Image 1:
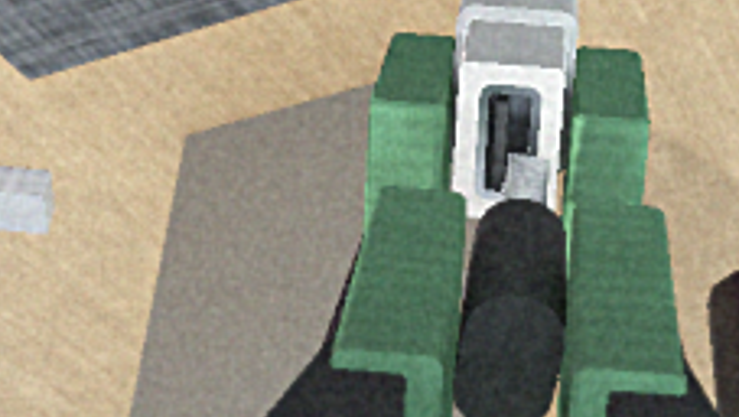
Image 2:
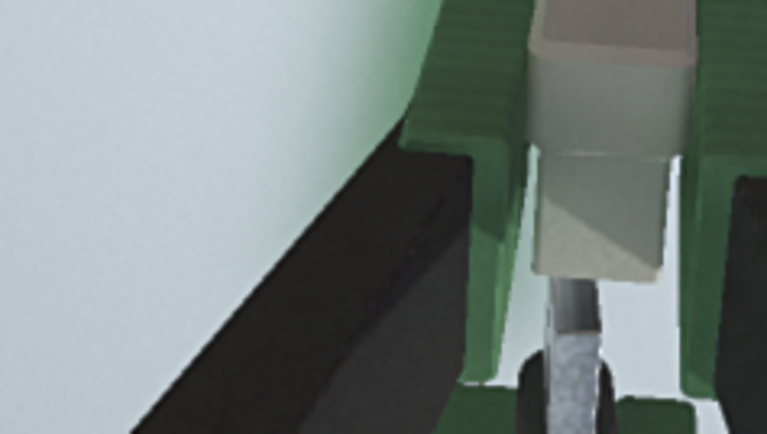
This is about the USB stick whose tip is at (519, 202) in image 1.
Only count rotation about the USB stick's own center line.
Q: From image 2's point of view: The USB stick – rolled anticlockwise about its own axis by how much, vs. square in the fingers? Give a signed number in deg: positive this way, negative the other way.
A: 6.9
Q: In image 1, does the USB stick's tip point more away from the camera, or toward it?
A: away
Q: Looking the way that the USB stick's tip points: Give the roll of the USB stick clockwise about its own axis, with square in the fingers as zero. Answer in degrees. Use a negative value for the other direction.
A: 6.9
